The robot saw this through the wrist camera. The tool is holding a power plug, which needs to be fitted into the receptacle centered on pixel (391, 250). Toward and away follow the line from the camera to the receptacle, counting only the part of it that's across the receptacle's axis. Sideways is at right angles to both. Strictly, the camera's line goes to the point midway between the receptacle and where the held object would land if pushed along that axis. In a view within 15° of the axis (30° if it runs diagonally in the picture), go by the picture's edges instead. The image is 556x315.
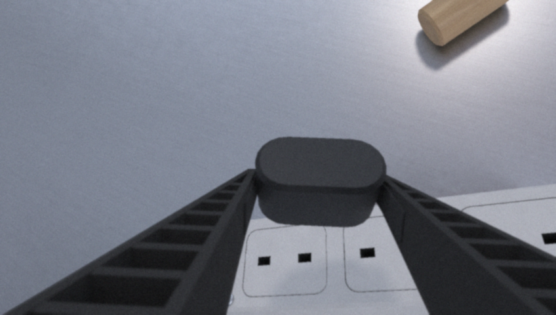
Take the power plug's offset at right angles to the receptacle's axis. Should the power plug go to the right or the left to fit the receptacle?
It should go to the right.

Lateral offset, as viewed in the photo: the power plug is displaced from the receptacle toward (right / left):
Left

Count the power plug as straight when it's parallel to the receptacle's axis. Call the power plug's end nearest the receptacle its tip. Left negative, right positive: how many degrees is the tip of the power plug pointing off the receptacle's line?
-21°

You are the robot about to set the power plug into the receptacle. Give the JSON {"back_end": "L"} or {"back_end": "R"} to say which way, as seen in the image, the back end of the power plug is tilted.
{"back_end": "R"}

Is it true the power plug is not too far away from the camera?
No
